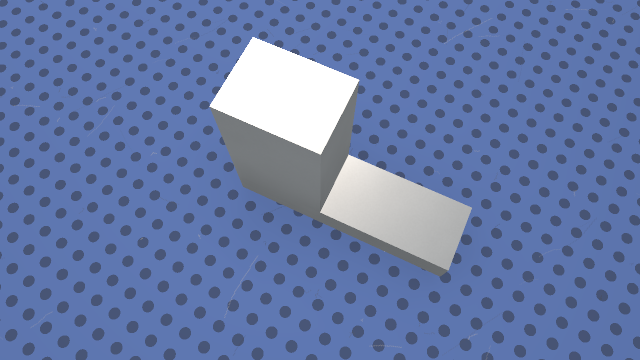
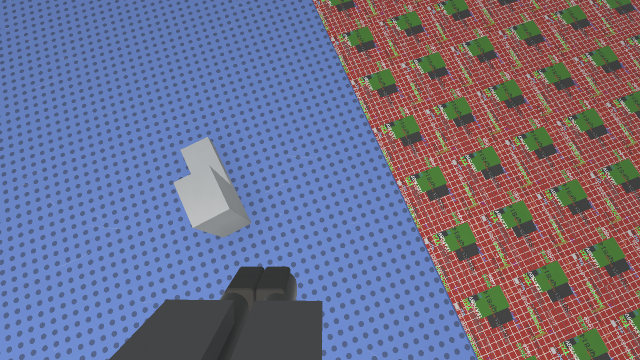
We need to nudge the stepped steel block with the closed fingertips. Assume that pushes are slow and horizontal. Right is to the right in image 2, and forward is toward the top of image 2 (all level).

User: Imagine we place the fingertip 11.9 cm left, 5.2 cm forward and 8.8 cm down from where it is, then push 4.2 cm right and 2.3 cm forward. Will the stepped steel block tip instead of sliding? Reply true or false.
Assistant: true
